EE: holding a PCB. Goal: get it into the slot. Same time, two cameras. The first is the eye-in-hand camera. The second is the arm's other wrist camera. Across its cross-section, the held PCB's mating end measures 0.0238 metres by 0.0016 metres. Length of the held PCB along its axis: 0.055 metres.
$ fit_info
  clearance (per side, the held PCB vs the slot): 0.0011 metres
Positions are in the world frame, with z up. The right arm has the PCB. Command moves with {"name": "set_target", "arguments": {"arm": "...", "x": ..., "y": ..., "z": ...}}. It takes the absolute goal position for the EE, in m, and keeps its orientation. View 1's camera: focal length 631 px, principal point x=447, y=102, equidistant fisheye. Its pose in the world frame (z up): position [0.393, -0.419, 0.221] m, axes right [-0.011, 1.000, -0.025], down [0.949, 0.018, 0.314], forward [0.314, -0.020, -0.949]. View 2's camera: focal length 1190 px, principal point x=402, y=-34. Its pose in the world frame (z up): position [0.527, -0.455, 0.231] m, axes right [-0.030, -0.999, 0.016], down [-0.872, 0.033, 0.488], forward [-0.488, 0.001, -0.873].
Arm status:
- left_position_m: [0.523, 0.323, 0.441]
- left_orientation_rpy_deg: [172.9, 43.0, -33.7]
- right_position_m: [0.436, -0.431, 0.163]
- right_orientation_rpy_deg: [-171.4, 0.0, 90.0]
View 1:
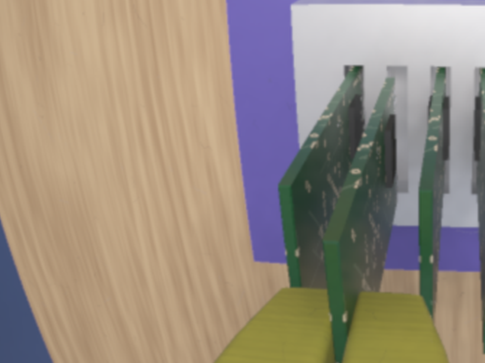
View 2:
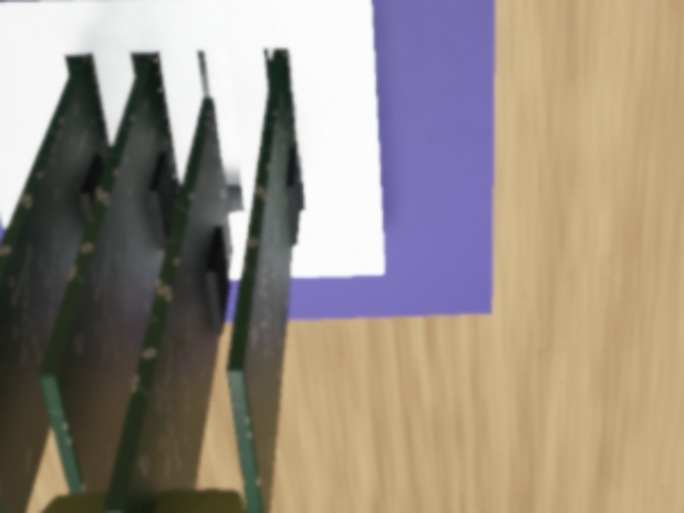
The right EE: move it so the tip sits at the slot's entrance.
{"name": "set_target", "arguments": {"arm": "right", "x": 0.437, "y": -0.431, "z": 0.156}}
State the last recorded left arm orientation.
[172.9, 43.0, -33.7]
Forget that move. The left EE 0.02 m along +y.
{"name": "set_target", "arguments": {"arm": "left", "x": 0.523, "y": 0.343, "z": 0.441}}
